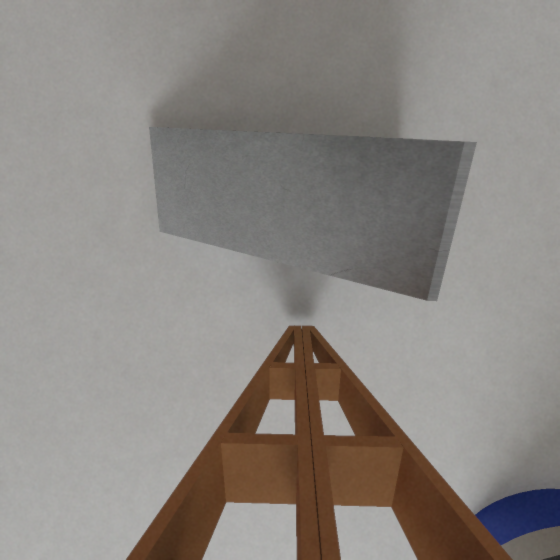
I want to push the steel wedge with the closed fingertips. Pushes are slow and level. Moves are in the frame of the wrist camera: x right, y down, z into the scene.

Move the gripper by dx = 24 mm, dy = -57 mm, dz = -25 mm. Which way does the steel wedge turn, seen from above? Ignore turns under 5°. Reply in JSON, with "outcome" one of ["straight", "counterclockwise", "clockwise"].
{"outcome": "counterclockwise"}

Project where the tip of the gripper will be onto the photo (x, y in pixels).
[400, 127]

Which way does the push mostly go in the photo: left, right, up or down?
up
